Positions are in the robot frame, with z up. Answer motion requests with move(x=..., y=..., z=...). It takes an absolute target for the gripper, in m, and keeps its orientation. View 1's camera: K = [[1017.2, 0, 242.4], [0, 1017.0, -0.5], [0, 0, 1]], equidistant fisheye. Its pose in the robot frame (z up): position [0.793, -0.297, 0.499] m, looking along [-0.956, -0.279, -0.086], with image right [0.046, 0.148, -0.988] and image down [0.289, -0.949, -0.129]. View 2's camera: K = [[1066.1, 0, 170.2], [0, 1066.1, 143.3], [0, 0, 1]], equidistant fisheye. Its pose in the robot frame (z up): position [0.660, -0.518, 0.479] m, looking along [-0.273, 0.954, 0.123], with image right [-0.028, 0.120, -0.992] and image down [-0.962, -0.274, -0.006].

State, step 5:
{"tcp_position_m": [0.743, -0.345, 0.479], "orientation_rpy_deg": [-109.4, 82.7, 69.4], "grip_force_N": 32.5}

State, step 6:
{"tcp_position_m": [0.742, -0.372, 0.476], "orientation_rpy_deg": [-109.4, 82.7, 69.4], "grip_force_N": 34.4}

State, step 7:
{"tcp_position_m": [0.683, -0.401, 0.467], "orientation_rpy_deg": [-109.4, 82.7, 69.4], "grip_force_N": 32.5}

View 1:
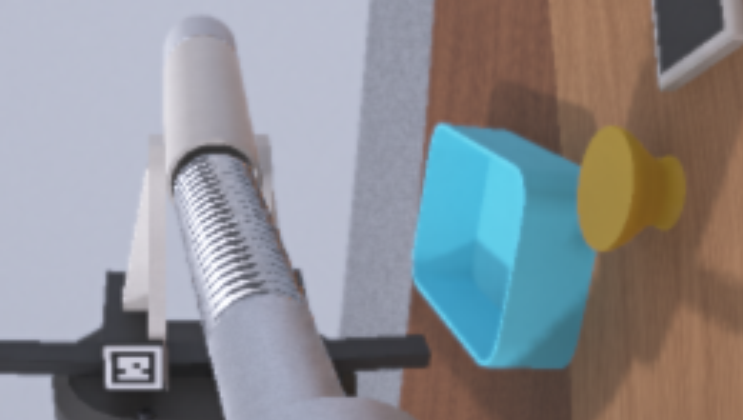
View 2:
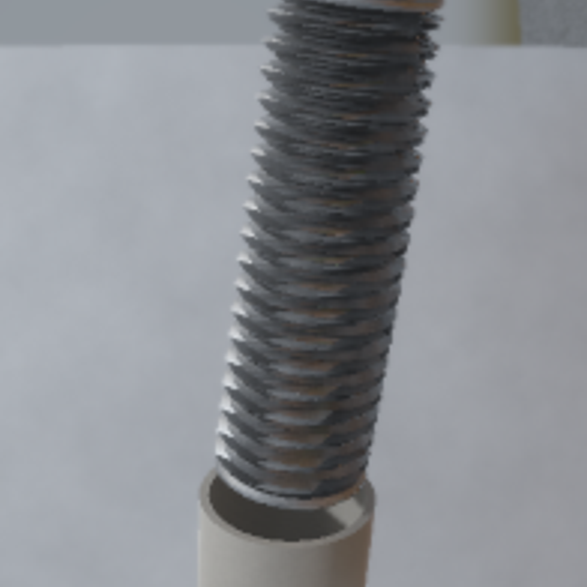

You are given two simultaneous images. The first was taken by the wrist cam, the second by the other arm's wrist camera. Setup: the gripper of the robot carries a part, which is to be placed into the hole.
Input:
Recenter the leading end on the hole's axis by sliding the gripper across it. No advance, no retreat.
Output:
move(x=0.683, y=-0.401, z=0.467)

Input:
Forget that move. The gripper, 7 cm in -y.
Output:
move(x=0.683, y=-0.471, z=0.467)

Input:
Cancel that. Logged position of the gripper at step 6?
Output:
[0.742, -0.372, 0.476]
